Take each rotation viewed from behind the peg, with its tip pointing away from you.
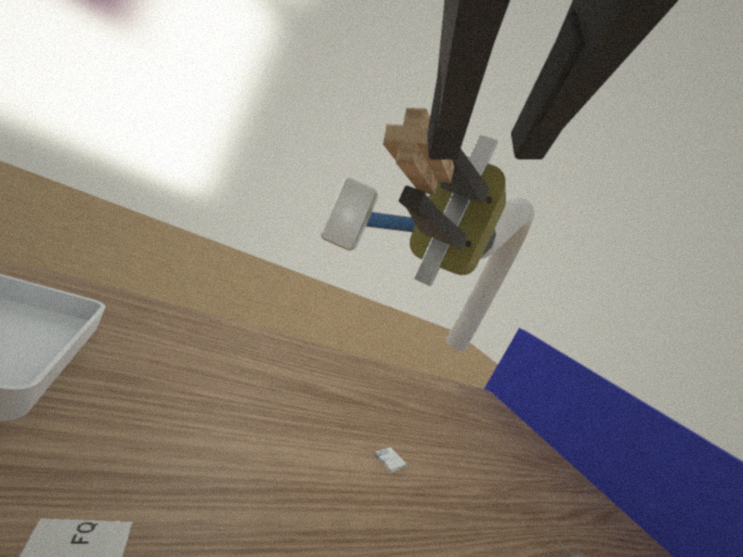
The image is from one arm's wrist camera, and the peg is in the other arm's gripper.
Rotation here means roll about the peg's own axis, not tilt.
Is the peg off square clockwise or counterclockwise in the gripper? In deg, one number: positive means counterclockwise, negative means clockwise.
-14
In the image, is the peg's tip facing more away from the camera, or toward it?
toward
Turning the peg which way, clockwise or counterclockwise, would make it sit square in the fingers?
counterclockwise
